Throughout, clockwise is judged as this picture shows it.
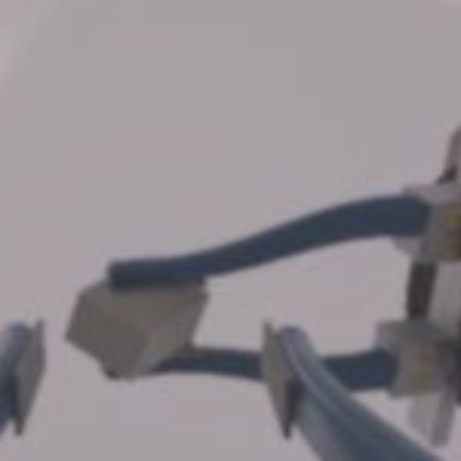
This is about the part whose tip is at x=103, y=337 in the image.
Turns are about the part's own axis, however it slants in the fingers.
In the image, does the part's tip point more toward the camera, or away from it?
toward

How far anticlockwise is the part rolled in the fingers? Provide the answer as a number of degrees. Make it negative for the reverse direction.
-14

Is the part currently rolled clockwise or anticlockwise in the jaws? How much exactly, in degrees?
clockwise, 14°
